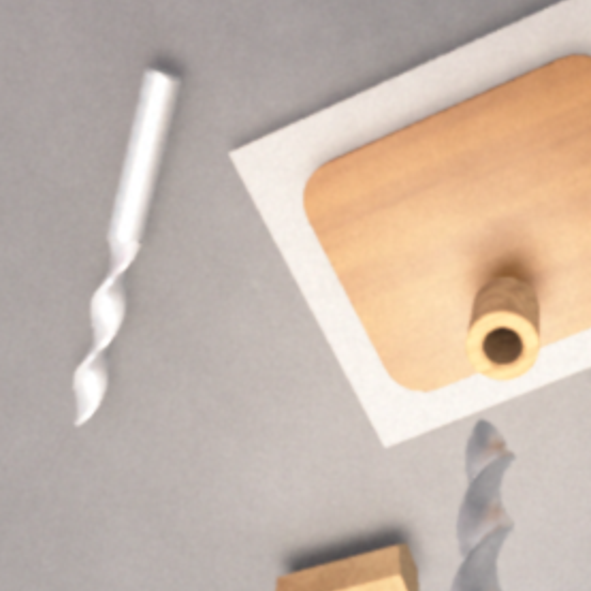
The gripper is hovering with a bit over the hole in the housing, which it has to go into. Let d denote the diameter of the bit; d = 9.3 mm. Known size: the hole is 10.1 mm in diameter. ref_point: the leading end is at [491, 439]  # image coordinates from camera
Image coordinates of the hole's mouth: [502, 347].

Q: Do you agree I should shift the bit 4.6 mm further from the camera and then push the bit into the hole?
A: Yes. It's already straight, so go ahead.

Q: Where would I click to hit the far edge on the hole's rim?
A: [500, 366]

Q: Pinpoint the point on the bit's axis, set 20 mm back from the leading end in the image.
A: [488, 491]

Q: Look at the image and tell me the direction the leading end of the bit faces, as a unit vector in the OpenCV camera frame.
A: [0.00, -0.33, 0.94]

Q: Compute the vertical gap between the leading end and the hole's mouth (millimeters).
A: 60.1

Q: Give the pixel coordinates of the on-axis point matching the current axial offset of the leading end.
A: [492, 461]

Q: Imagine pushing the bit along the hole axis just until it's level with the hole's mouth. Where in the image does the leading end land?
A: [502, 329]

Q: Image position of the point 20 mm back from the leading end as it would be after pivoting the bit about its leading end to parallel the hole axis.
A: [486, 491]
